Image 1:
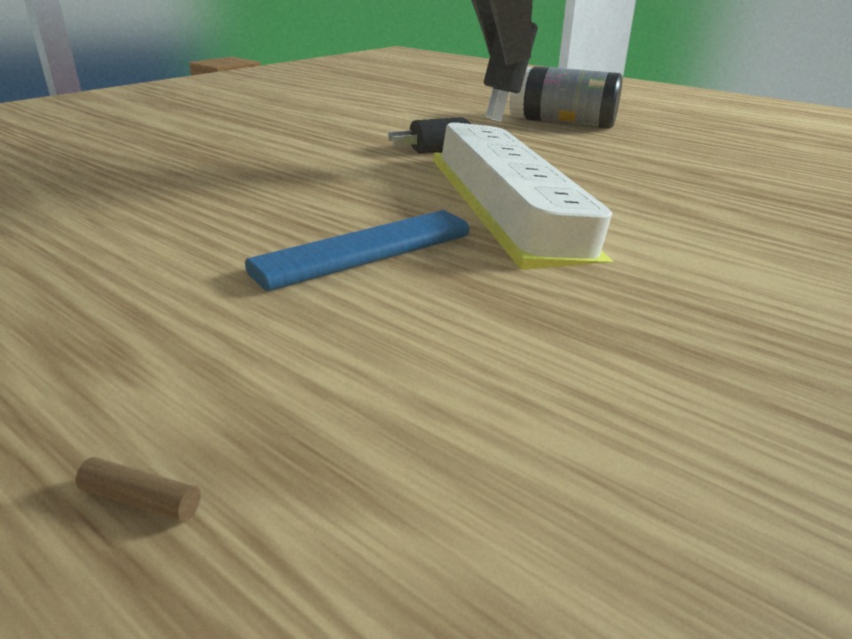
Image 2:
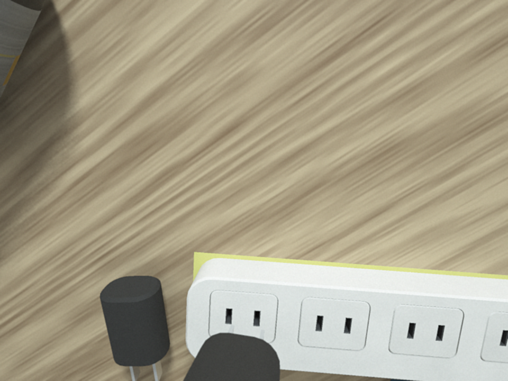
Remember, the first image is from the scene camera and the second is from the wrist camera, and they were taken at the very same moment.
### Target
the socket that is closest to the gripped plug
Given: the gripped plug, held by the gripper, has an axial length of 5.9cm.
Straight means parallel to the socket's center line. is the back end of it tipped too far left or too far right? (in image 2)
left
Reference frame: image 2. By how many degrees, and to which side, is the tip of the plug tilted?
6° to the right
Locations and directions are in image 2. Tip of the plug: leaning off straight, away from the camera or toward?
Away
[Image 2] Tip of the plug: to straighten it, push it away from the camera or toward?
Toward
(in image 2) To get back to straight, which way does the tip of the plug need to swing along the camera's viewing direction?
Toward the camera
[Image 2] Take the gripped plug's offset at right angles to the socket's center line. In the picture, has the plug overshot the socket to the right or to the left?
It has overshot to the right.
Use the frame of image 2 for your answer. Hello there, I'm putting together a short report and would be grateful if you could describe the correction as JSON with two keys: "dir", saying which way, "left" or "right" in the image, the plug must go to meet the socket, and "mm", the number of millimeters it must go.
{"dir": "left", "mm": 2.6}
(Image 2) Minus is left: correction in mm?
-2.6 mm
